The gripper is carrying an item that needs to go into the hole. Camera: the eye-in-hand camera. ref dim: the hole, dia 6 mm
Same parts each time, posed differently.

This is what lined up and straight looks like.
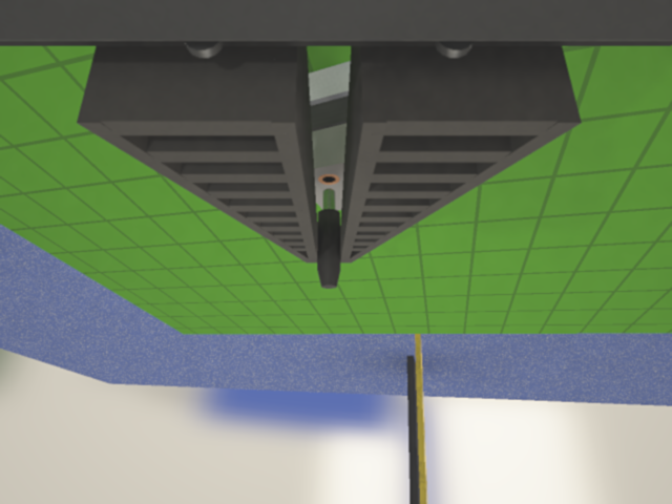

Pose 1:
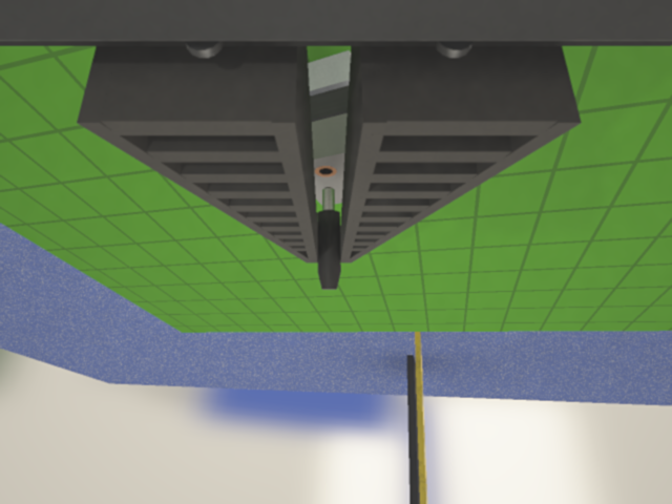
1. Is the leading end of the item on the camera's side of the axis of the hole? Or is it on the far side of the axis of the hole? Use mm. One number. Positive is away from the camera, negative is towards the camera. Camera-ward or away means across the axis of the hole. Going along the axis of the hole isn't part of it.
0
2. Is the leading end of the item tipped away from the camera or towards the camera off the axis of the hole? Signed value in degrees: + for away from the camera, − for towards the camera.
-7.7
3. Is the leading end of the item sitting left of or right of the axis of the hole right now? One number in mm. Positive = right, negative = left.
1
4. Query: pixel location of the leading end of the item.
(328, 188)
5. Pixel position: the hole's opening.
(325, 171)

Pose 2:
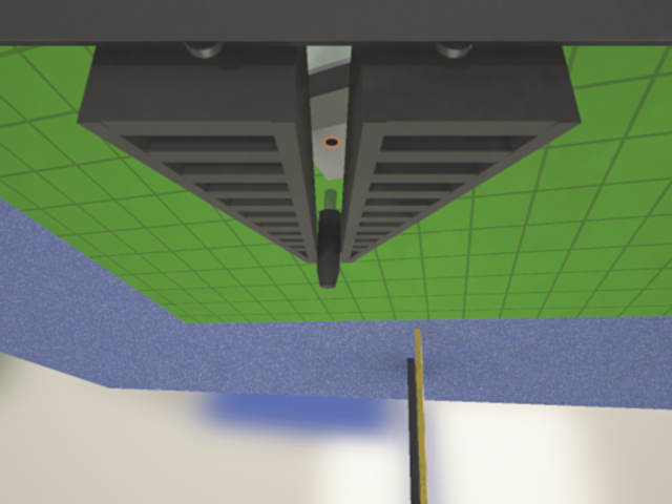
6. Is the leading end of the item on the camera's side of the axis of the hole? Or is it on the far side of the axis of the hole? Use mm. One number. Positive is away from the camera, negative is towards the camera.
-2
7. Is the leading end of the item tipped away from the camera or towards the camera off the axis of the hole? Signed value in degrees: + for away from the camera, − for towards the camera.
-1.2
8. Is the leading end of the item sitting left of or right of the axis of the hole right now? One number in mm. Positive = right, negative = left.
-1
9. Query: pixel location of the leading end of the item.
(330, 190)
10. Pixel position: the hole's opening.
(331, 142)

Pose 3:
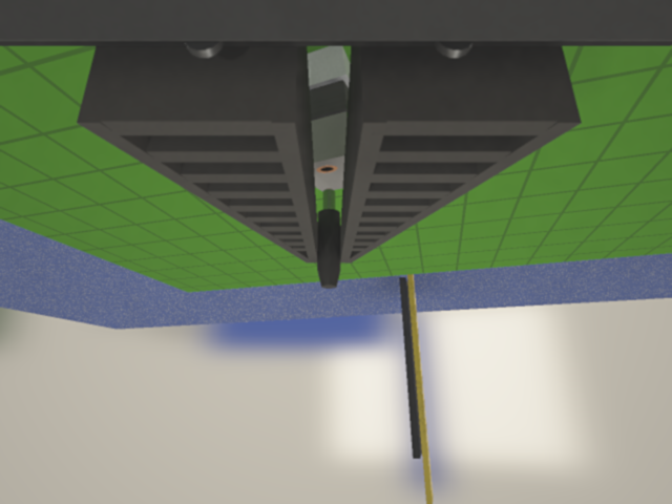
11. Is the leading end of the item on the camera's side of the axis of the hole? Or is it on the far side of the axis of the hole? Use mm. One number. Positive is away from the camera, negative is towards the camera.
-2
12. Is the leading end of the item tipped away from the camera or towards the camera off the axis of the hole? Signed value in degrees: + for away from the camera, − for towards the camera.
11.0
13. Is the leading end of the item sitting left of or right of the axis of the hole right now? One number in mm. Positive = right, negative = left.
0
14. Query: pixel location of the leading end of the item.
(329, 190)
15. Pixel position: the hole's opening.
(327, 169)

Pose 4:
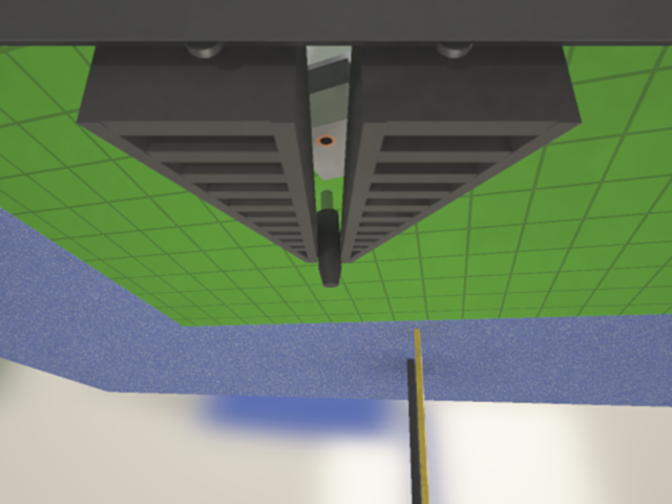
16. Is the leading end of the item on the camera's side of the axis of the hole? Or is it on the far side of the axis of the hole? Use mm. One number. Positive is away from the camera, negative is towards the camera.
4
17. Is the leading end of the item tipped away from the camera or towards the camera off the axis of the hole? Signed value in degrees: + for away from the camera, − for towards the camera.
2.8
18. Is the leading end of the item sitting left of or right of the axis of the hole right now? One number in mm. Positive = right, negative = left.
0
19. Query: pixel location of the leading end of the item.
(326, 191)
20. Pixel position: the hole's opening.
(326, 140)

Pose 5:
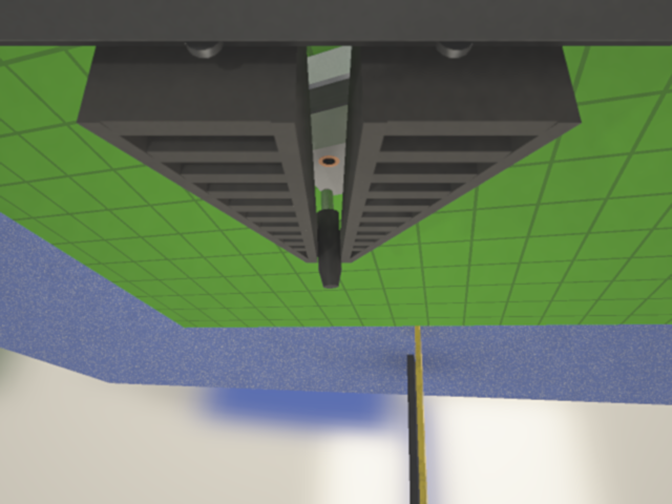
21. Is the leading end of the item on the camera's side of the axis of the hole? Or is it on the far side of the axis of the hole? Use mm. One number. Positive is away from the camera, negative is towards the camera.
1
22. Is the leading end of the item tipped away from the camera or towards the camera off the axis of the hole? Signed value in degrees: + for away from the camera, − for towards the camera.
0.1
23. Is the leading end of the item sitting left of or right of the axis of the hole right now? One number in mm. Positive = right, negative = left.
-1
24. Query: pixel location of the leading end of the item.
(326, 190)
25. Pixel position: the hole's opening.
(329, 161)

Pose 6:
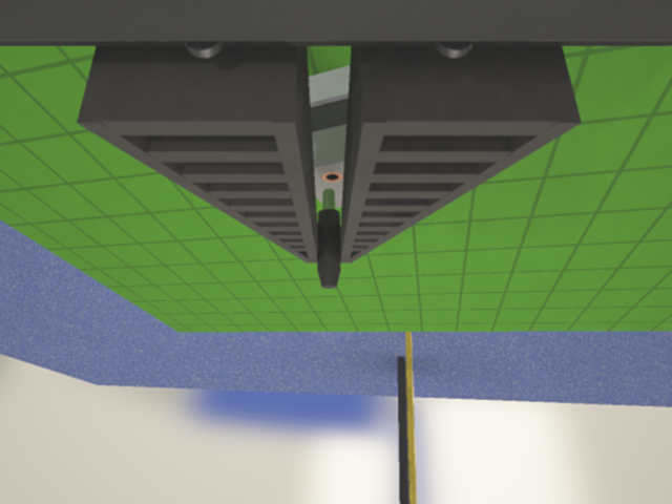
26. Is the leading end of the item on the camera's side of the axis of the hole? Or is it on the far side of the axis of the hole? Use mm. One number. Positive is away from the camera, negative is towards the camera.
-6
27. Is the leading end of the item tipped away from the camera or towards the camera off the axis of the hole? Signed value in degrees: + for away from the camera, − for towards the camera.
-0.3
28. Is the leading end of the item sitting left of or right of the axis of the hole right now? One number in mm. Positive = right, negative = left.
-2
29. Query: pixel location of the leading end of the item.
(328, 190)
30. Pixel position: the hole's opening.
(332, 177)

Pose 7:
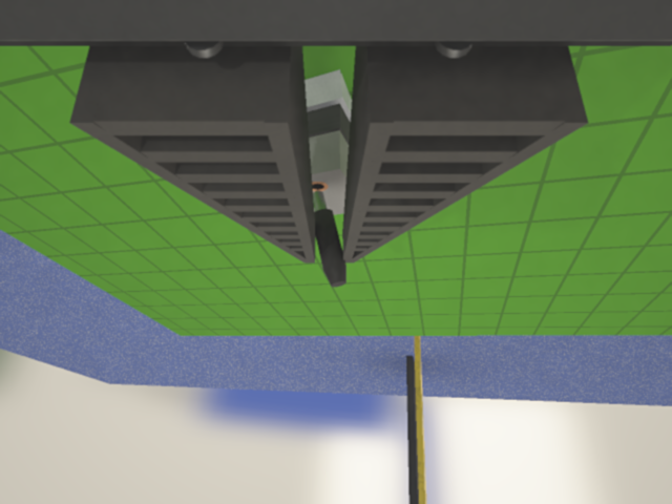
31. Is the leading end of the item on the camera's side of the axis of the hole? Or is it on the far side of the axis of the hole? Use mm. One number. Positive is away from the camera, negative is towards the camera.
-2
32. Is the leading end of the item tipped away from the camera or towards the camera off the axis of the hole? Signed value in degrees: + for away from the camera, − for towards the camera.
4.5
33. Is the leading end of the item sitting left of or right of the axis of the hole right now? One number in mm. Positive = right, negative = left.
0
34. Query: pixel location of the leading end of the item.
(317, 192)
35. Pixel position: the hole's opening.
(317, 186)
